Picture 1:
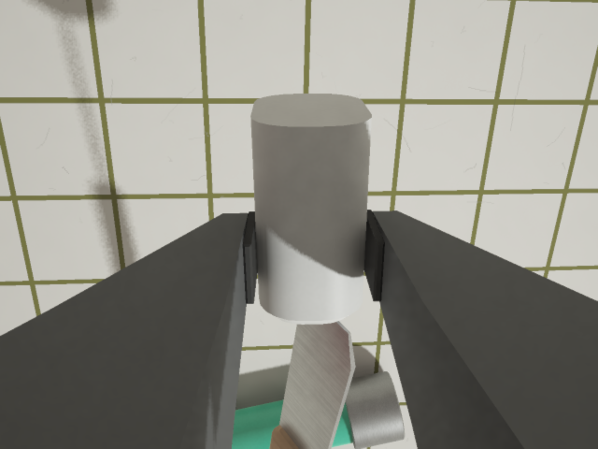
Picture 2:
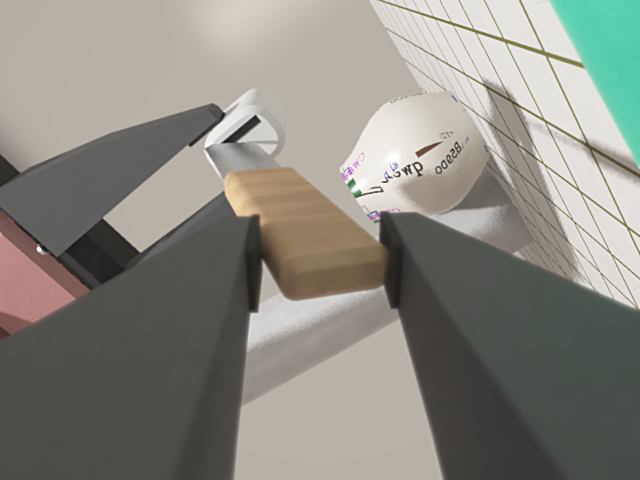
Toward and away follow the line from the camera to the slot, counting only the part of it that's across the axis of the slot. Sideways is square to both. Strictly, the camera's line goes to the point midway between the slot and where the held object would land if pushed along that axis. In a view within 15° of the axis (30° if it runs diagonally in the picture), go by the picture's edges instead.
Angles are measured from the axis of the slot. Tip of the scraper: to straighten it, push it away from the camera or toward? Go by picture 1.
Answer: Away
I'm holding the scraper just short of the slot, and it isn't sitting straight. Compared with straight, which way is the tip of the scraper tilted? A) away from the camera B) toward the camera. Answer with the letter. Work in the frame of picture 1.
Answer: B
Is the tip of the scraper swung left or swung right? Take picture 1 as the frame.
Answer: It's swung right.
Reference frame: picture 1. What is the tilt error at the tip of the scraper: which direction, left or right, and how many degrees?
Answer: Right, 8.1°
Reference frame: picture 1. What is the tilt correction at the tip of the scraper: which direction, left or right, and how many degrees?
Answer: Left, 8.1°
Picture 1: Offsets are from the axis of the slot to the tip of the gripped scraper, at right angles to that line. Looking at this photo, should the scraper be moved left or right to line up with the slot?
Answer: It should be moved left.
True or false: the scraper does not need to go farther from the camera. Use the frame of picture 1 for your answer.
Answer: False
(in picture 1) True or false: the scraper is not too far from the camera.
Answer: True
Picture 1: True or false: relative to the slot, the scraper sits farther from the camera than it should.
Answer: False
